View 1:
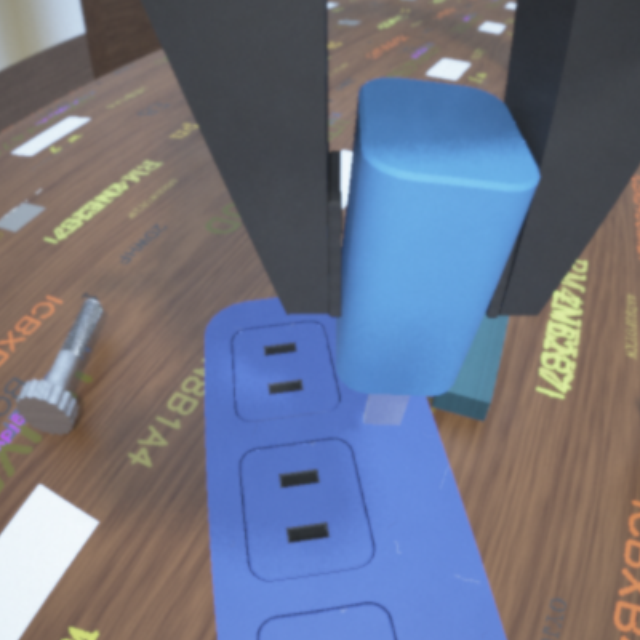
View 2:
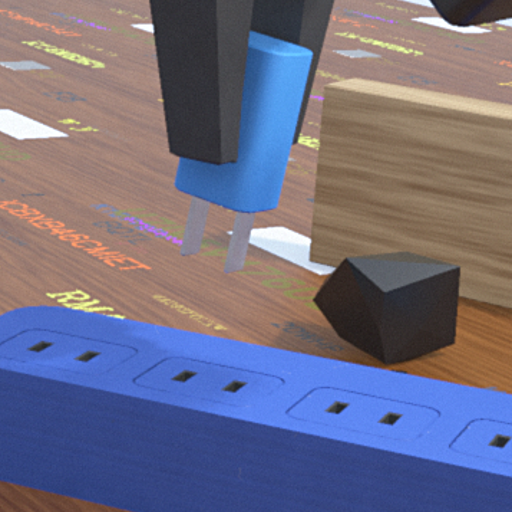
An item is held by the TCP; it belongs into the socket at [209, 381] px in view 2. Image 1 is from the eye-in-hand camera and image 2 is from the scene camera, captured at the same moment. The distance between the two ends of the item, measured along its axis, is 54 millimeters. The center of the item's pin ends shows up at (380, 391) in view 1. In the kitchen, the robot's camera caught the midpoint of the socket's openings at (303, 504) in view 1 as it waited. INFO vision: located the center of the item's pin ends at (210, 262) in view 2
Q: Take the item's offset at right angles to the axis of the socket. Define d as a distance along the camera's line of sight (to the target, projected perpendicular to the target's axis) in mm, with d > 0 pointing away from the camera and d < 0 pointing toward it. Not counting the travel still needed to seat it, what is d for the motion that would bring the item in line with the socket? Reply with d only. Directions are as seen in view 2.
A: -18.3

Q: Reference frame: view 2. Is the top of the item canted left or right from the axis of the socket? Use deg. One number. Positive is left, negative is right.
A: -8

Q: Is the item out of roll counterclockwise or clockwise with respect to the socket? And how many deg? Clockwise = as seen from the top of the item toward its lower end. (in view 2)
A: 10° clockwise

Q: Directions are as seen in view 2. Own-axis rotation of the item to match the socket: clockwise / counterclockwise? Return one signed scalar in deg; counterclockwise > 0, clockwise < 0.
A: 10

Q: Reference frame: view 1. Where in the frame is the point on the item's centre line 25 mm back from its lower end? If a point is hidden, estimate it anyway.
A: (403, 298)

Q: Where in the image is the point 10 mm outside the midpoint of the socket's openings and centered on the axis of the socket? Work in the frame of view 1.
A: (300, 481)

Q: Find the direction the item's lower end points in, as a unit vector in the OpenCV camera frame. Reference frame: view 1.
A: [-0.07, 0.59, 0.80]

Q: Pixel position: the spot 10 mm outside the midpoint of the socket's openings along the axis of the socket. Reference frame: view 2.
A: (212, 340)

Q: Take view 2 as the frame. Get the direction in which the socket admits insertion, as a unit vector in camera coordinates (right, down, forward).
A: [-0.07, 0.94, 0.33]

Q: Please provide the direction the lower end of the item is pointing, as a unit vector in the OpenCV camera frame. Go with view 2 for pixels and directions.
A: [-0.21, 0.92, 0.33]

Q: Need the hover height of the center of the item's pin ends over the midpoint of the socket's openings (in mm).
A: 23.4

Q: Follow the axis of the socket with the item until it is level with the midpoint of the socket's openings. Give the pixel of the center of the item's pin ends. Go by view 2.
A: (204, 356)

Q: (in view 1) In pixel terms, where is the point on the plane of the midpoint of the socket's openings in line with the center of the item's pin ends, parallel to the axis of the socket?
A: (373, 459)

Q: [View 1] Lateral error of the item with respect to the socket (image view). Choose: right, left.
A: Right

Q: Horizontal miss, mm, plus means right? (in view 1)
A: 14.7 mm
